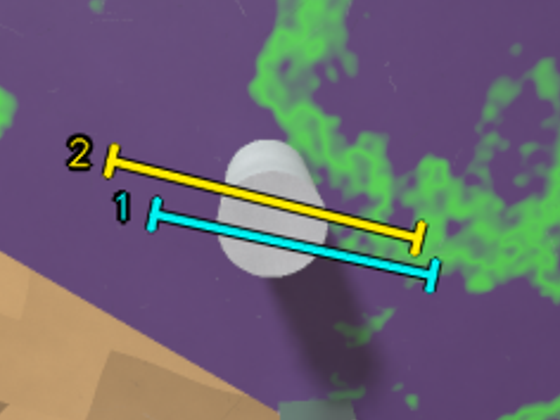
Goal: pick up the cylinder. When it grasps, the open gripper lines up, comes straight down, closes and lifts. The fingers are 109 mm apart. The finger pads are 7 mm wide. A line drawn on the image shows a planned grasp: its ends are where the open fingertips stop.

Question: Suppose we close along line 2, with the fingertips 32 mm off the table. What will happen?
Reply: It's held firmly, and lifts cleanly.
